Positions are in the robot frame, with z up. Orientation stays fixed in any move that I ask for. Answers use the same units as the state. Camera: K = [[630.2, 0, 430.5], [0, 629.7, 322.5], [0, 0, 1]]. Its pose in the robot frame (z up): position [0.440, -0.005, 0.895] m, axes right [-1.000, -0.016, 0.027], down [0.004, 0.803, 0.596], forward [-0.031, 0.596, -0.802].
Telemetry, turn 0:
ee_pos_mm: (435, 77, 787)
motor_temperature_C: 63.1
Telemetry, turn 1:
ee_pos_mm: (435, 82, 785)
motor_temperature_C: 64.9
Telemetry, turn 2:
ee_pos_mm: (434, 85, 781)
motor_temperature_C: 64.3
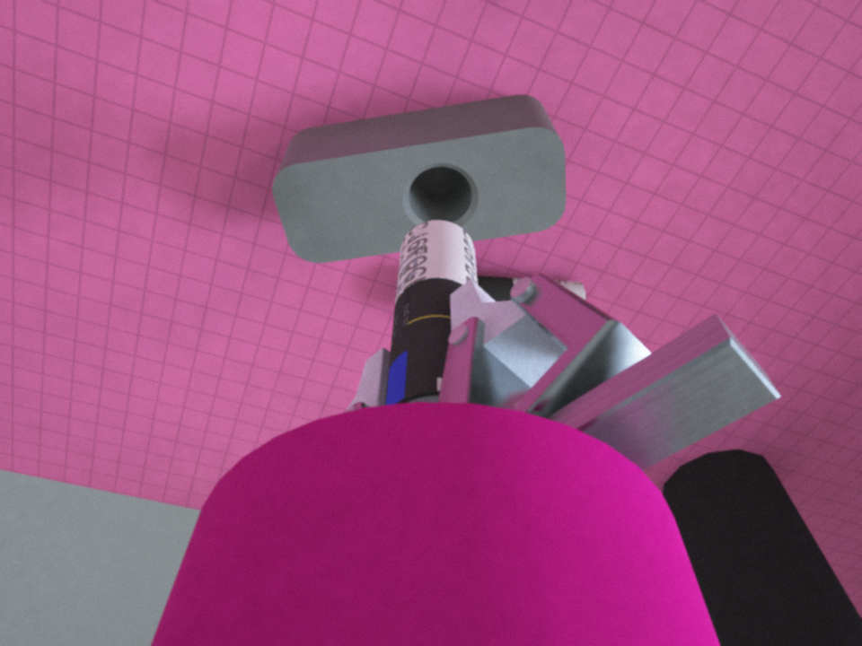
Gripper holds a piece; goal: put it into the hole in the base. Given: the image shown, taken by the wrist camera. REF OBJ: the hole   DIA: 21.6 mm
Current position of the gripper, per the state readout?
(434, 85, 781)
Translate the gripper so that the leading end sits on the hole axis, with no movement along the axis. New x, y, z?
(431, 88, 781)
